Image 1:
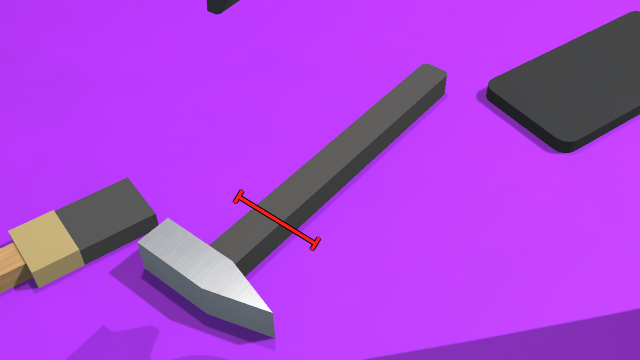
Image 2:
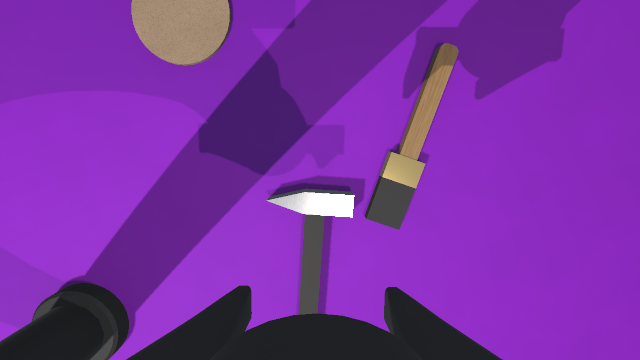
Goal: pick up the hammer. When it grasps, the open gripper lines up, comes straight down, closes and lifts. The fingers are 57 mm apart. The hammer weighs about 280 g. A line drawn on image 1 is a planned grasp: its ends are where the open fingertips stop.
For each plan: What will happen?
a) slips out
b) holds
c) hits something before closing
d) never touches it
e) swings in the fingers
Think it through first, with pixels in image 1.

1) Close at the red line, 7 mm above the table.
Open fingertips: (238, 196) and (315, 243)
Way in: clear.
The fingers overlap it by 9 mm from their tips.
Width at the pads: 19 mm
Once gripped, the pads press on it head-on.
Weight: about 280 g
Center of mass: (222, 256), 39 mm horizontally from the middle of where it's gripped
The pads can hold that.
Answer: b
